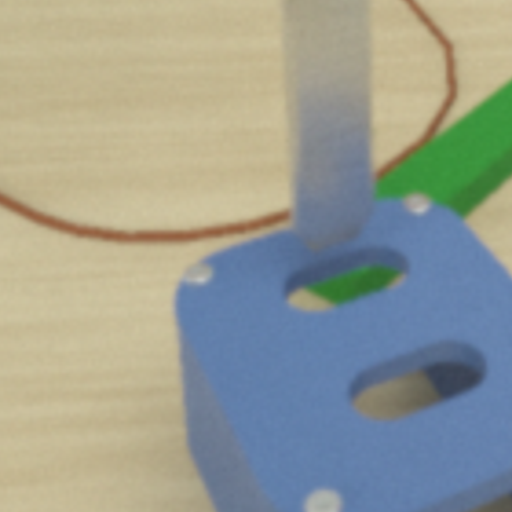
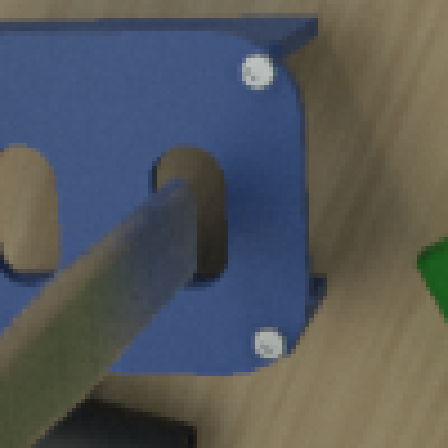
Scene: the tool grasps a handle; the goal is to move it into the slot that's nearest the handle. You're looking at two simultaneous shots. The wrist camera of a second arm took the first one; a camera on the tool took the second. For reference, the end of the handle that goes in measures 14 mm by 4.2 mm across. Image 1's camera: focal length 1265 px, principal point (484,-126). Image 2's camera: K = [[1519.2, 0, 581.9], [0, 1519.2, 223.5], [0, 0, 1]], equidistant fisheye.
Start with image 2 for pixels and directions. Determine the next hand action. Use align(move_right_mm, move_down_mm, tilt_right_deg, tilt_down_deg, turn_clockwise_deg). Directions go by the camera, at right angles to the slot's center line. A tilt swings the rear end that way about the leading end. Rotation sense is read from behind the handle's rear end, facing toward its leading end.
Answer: align(-1.7, 1.3, 0, 0, 0)
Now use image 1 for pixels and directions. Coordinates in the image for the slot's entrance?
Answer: (347,277)
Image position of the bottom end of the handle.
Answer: (334,239)
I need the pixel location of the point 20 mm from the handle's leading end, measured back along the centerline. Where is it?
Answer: (330,130)
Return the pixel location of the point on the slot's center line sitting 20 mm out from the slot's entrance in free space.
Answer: (344,170)
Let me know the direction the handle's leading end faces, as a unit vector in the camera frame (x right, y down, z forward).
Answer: [-0.01, 0.93, 0.36]
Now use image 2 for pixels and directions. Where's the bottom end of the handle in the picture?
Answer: (187,221)
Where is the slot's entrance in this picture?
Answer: (189,218)
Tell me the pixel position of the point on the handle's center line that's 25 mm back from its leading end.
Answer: (135,271)
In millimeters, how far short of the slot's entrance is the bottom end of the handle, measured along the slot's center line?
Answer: 6.7 mm
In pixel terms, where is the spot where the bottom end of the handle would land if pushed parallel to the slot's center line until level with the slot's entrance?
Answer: (200,209)
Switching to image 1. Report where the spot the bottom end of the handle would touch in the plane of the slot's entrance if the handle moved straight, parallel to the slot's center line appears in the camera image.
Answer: (335,274)
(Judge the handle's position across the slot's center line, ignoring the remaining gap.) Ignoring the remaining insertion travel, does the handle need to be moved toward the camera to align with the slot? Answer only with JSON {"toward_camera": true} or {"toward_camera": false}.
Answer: {"toward_camera": true}
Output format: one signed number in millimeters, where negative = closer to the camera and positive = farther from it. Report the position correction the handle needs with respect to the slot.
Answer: -1.0
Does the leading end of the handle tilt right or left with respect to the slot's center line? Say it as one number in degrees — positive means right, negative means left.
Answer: 0
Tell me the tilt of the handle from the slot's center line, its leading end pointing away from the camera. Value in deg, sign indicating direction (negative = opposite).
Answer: 0
